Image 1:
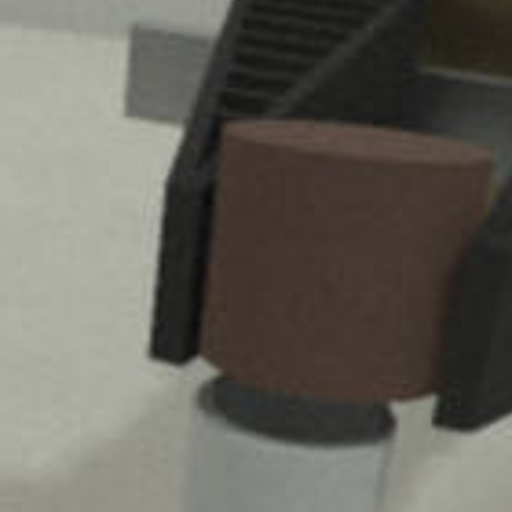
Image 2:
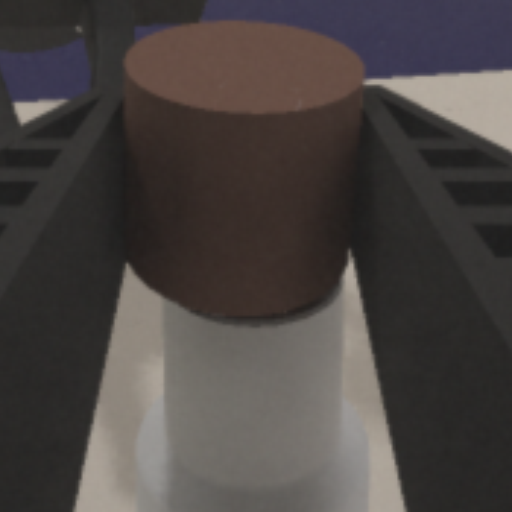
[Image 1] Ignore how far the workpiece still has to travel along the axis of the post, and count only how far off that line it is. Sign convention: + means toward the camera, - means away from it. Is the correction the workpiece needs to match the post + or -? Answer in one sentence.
The correction is +.

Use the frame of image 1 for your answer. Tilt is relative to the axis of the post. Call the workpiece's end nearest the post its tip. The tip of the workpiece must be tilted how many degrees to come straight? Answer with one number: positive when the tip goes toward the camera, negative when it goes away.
-6°

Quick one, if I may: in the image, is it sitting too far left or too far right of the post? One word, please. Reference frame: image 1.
right
